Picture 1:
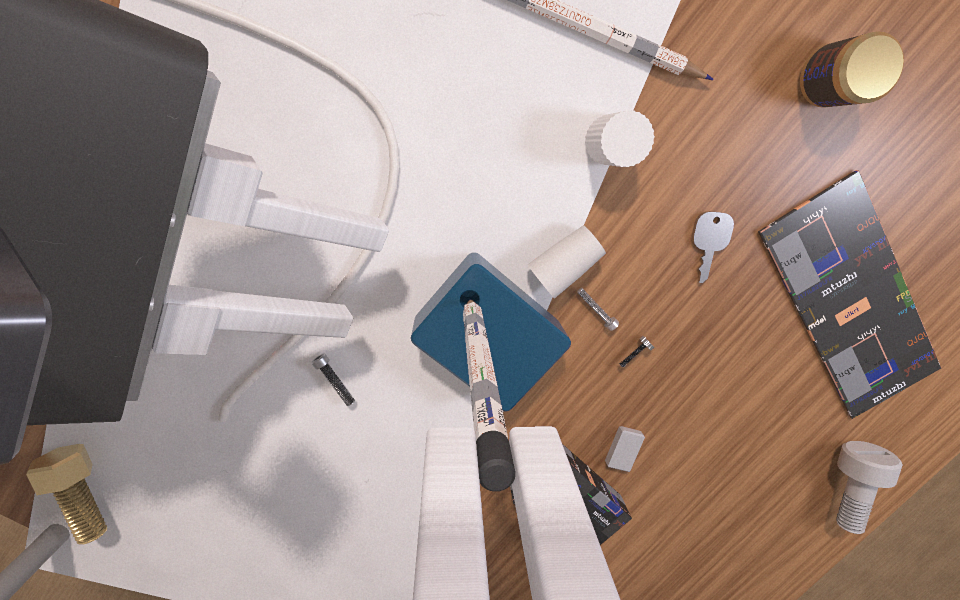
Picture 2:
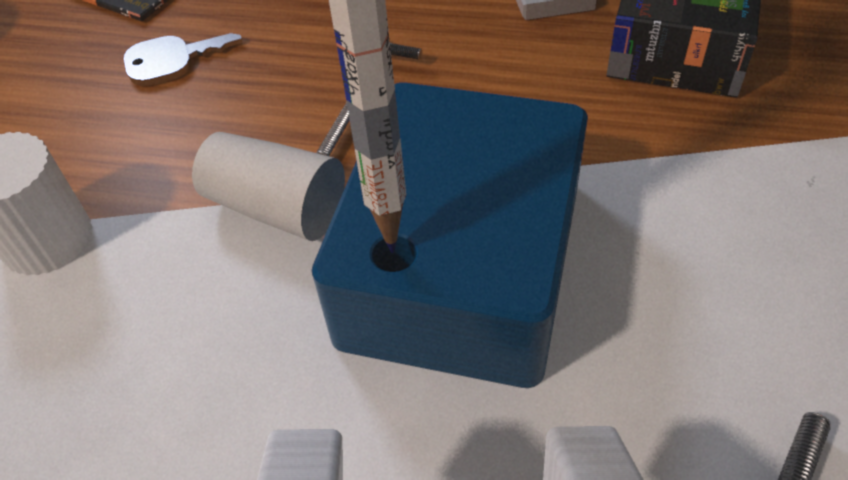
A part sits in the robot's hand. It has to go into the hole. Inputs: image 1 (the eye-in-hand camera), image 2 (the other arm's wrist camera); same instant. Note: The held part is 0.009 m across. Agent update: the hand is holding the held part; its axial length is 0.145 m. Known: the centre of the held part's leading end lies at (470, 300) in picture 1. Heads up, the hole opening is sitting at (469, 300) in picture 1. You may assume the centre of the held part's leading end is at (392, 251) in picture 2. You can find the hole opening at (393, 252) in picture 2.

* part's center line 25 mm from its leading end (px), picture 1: (472, 315)
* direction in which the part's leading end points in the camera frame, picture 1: [-0.06, -0.29, 0.96]
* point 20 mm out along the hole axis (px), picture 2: (385, 193)
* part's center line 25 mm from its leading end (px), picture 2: (381, 174)
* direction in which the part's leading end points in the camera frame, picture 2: [0.05, 0.63, 0.78]
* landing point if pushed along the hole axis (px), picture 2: (392, 251)
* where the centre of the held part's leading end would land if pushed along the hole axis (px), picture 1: (470, 300)

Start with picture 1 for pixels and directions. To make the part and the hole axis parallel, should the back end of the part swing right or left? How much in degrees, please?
0.3 degrees left

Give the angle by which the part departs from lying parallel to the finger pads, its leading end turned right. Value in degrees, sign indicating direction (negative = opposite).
-0.4

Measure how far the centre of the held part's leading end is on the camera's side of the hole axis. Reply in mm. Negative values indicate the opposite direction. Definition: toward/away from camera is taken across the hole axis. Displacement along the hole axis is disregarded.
0
